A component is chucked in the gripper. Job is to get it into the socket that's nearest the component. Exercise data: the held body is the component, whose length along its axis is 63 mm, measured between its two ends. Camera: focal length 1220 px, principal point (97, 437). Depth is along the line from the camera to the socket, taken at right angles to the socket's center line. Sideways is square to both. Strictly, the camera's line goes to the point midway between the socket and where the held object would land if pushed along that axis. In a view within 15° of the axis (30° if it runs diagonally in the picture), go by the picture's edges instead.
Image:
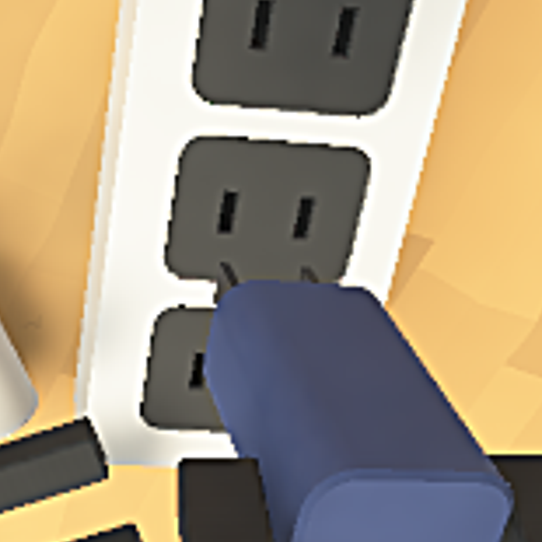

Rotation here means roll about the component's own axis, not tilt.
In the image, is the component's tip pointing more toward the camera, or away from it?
away
